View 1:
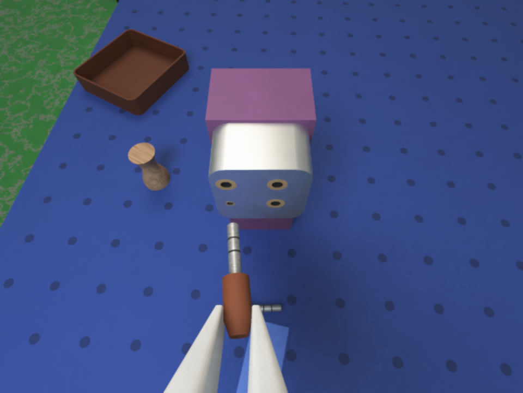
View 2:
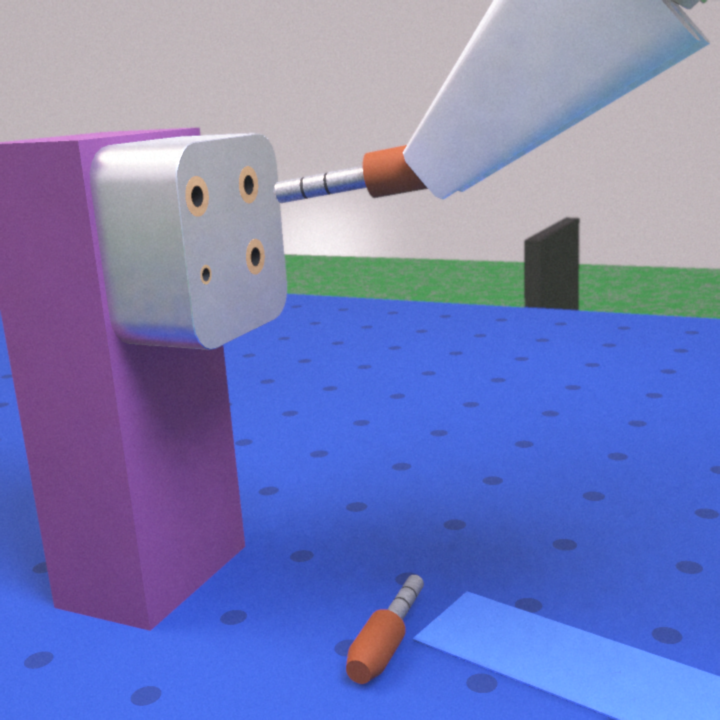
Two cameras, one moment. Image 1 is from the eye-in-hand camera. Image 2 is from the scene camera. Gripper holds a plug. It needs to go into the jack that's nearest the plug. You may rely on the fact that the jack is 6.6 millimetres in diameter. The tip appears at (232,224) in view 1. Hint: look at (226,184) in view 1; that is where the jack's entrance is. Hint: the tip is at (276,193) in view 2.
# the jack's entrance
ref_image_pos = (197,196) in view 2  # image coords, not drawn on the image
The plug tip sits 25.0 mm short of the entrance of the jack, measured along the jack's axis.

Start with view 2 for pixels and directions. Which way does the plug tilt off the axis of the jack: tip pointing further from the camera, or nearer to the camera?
nearer

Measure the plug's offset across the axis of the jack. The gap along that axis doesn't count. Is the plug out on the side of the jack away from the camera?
Yes

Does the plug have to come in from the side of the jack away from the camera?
Yes

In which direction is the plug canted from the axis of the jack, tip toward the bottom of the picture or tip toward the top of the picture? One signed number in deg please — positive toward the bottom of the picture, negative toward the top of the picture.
9

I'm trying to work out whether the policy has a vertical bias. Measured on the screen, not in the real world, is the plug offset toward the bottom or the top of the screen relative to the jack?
Top

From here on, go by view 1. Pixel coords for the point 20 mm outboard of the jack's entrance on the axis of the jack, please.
(223,216)

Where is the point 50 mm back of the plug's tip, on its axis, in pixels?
(238,322)

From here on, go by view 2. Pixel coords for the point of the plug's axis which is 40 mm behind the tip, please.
(403,169)

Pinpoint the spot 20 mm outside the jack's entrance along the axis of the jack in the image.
(253,195)

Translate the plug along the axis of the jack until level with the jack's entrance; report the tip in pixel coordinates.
(206,194)

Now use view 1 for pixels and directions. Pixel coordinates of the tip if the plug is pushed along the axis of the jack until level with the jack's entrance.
(234,184)
